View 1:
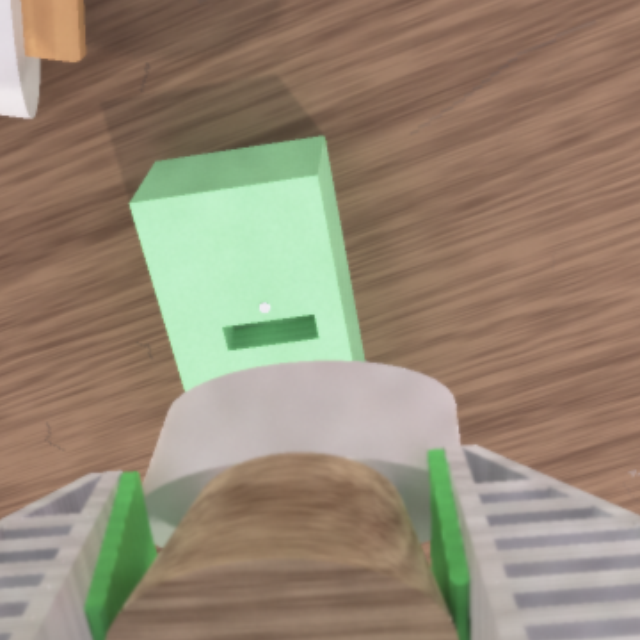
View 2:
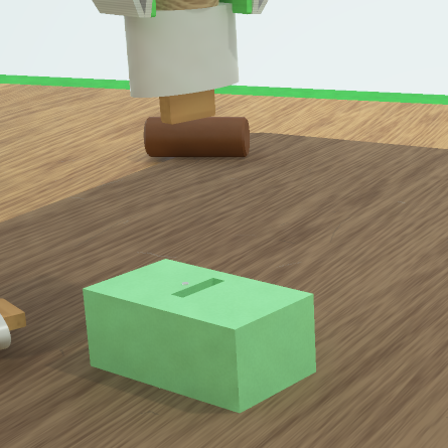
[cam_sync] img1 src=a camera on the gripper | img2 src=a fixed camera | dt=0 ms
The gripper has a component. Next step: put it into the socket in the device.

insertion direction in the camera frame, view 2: [0.00, 0.95, 0.32]
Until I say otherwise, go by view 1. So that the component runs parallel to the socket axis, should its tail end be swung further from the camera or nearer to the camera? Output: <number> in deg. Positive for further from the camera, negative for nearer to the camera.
0
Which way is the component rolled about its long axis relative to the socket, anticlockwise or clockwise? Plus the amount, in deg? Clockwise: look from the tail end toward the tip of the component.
clockwise, 5°
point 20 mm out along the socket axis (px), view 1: (260, 382)
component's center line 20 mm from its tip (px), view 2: (184, 52)
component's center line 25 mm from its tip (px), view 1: (303, 474)
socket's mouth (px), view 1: (270, 332)
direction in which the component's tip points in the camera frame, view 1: [0.00, -0.57, 0.82]
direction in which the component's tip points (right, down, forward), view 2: [0.00, 0.95, 0.32]
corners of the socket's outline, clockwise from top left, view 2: (170, 294), (212, 277), (225, 280), (183, 297)
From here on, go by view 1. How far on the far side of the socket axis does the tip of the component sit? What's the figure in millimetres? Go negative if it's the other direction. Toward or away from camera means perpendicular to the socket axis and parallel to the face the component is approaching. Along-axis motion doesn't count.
-17
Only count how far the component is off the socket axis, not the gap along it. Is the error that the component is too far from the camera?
No
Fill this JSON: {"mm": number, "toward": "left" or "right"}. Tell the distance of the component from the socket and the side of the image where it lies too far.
{"mm": 8, "toward": "right"}
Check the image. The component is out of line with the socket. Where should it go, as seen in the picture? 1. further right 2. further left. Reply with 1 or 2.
2
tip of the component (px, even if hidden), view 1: (315, 379)
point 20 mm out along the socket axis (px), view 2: (193, 223)
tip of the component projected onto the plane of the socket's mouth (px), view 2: (199, 267)
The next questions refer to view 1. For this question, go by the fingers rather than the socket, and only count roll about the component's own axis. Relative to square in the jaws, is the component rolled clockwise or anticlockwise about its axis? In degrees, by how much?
anticlockwise, 1°
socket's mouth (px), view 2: (198, 287)
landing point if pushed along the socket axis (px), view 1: (330, 257)
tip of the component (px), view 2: (188, 119)
